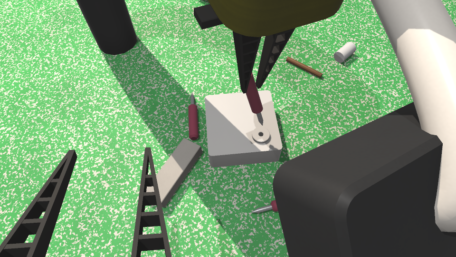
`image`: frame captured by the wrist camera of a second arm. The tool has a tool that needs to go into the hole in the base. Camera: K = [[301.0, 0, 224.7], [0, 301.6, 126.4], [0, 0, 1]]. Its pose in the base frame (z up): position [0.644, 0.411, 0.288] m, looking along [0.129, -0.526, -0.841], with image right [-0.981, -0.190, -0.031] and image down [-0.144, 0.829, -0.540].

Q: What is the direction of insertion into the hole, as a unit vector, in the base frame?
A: [0.00, 0.00, -1.00]
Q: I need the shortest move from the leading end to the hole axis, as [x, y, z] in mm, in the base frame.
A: [0.2, 0.7, 0.0]
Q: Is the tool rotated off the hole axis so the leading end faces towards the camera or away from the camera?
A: towards
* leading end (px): (262, 125)
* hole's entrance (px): (261, 134)
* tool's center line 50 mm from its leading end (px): (249, 86)
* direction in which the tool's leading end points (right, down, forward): [0.30, 0.65, 0.69]
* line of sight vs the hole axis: 32°
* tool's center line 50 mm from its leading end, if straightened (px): (266, 92)
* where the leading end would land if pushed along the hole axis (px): (261, 133)
